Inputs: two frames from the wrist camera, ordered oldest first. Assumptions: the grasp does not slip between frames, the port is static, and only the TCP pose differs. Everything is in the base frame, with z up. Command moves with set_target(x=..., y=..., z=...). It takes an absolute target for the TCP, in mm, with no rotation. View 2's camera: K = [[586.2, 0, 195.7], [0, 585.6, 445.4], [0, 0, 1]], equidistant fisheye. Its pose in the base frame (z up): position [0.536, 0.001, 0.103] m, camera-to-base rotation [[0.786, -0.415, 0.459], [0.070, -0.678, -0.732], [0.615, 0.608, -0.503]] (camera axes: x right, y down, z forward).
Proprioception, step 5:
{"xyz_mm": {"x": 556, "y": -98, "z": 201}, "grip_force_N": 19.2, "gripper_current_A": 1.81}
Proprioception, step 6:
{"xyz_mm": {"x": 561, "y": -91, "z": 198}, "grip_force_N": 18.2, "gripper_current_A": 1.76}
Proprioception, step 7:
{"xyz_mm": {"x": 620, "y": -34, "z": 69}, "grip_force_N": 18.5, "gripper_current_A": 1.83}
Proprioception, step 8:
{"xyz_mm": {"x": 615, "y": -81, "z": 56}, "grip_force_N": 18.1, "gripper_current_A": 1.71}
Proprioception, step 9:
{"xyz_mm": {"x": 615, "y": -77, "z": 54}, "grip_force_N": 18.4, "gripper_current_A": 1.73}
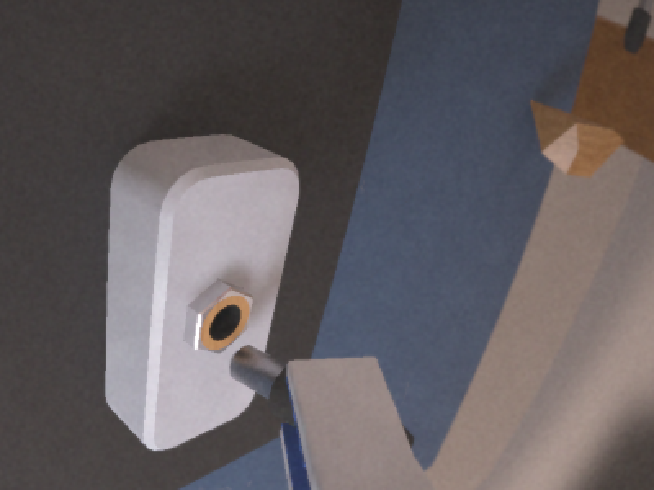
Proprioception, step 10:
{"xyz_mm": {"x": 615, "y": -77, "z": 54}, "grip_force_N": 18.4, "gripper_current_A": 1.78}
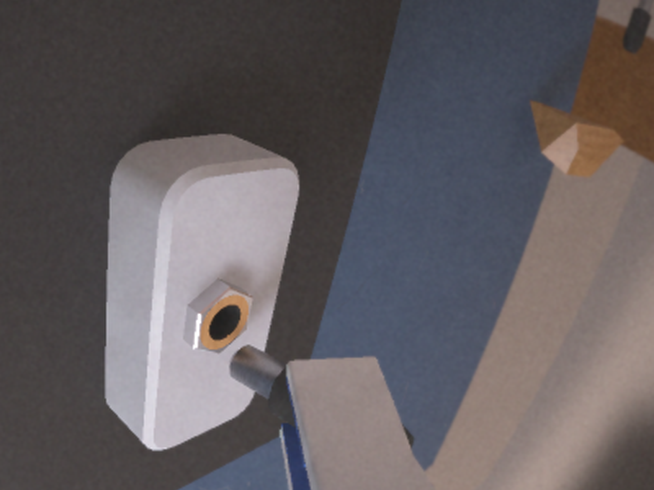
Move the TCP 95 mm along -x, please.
set_target(x=520, y=-77, z=54)

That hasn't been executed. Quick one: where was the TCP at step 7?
{"x": 620, "y": -34, "z": 69}

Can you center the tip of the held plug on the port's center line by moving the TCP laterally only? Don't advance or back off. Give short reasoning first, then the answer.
Now at {"x": 615, "y": -77, "z": 54}
Move by {"x": -3, "y": 10, "z": 0}
x: 615 - 3 = 612
y: -77 + 10 = -67
z: 54 + 0 = 54
Final answer: set_target(x=612, y=-67, z=54)
